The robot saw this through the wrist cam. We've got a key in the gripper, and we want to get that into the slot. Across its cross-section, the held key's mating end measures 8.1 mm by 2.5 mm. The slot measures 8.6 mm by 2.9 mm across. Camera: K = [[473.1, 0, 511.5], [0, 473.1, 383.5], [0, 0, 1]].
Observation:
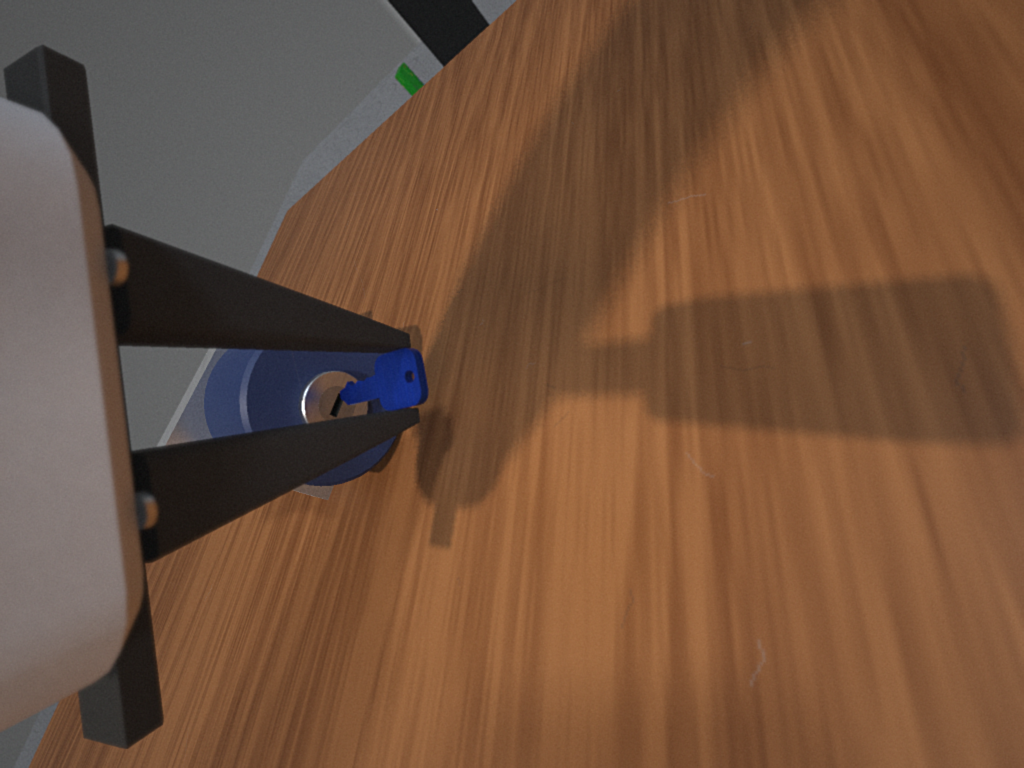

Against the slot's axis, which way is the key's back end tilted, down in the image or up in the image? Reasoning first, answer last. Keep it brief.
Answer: Tip at (343, 394)
30 mm back along its center line: (405, 378)
If it were straight, that would be at (391, 391)
The difference has a component of 12.6 px up in the image
At about 3.24 px/mm, that's 12.6 / 3.24 = 3.9 mm
Its back end leans asin(3.9 / 30) = 7° that way, so its tip points down in the image
Final answer: up
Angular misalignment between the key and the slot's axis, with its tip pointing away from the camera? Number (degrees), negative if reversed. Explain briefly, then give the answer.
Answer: Tip at (343, 394)
30 mm back along its center line: (405, 378)
If it were straight, that would be at (391, 391)
The difference has a component of 16.1 px farther from the camera
At about 2.78 px/mm, that's 16.1 / 2.78 = 5.8 mm
Its back end leans asin(5.8 / 30) = 11° that way, so its tip points closer to the camera
Final answer: -11
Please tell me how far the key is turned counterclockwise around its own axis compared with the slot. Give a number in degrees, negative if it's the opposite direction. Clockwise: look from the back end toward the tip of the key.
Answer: +30
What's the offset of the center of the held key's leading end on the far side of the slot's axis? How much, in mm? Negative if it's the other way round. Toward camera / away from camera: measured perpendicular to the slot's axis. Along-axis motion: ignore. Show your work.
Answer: Tip at (343, 394), slot at (337, 405)
Gap along the axis ≈ 10.5 mm
Pushed straight in, it lands at (328, 395)
Its miss has a component of 8.0 px closer to the camera
Scale that way ≈ 2.63 px/mm
Offset = 8.0 / 2.63 = 3.0 mm
Final answer: -3.0
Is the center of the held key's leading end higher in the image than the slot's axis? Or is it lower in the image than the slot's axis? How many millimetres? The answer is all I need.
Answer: higher, 3.7 mm
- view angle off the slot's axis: 27°
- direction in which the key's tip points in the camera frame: [-0.84, 0.18, 0.52]
